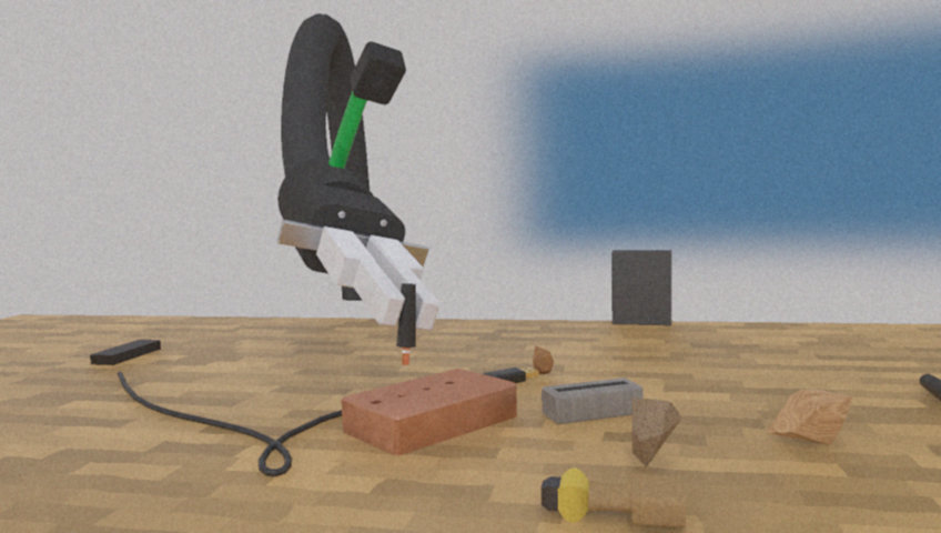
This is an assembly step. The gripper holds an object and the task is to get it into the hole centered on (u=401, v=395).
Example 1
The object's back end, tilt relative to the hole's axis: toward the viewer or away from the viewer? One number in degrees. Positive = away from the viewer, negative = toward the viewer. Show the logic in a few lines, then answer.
If it were straight, the object would be seen about 76° from end-on
It's seen about 78° from end-on
Its back end leans 78 - 76 = 2° away from the viewer, so its tip points toward the viewer
Final answer: 2

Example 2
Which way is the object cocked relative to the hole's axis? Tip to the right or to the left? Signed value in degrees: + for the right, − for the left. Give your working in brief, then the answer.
Tip at (405, 364)
50 mm back along its center line: (408, 285)
If it were straight, that would be at (402, 285)
The difference has a component of 6.6 px to the right
At about 1.61 px/mm, that's 6.6 / 1.61 = 4.1 mm
Its back end leans asin(4.1 / 50) = 5° that way, so its tip points to the left
Final answer: -5

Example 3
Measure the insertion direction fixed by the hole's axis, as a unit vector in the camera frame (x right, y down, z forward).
[0.03, 0.99, 0.11]

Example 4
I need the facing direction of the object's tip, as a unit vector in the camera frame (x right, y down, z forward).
[-0.05, 1.00, 0.07]

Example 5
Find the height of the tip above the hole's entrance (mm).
9.9 mm

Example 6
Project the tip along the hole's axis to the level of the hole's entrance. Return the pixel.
(406, 379)
